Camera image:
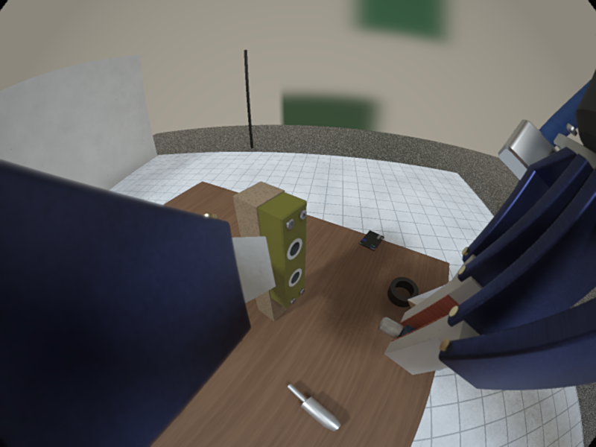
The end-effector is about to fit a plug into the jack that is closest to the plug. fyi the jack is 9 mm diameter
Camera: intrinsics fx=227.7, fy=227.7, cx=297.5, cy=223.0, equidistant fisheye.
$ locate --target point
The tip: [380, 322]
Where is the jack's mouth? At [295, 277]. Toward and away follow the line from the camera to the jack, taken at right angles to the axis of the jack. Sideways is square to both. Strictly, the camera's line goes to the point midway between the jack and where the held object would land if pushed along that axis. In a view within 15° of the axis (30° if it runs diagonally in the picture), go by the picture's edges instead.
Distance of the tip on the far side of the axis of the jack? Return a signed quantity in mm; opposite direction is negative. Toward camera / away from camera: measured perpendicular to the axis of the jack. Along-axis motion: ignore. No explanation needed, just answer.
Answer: -2.3

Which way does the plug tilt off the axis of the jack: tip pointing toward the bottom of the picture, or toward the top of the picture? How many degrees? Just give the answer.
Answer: up, 1 degree

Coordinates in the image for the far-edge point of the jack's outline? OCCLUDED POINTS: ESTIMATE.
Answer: [297, 279]

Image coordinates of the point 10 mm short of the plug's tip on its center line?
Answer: [395, 330]

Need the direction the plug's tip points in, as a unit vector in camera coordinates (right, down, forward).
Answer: [-0.77, -0.39, 0.51]

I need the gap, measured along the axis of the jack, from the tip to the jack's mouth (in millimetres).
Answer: 60.8 mm

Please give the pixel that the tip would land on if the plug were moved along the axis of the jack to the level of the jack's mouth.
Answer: [295, 274]
